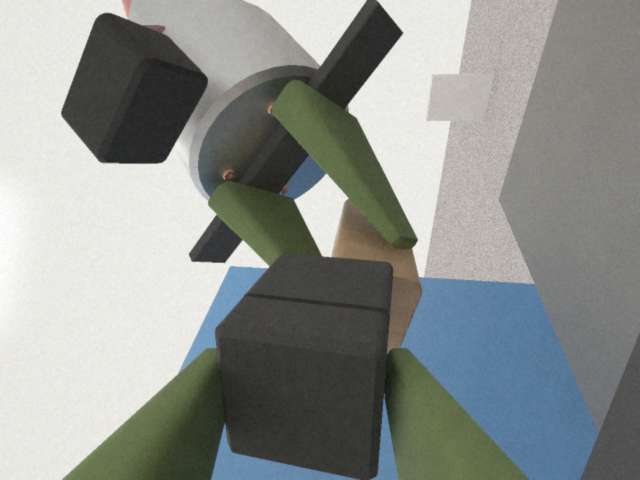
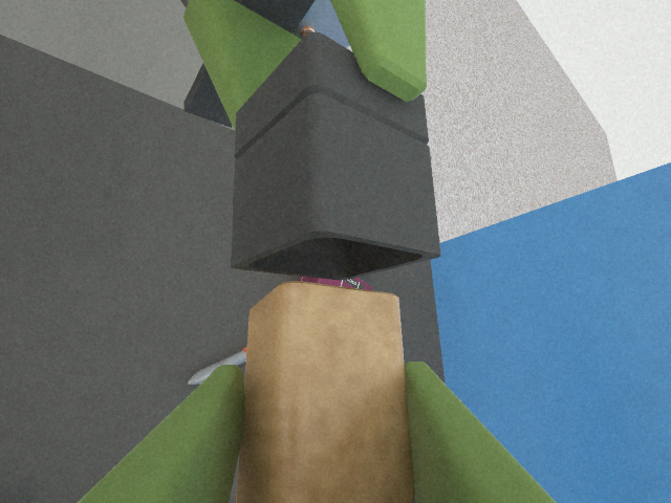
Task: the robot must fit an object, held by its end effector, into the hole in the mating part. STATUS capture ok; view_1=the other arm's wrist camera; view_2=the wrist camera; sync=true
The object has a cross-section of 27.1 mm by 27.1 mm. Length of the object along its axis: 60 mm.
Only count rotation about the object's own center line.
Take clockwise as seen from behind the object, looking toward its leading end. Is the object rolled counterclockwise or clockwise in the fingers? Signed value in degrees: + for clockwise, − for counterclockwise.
27
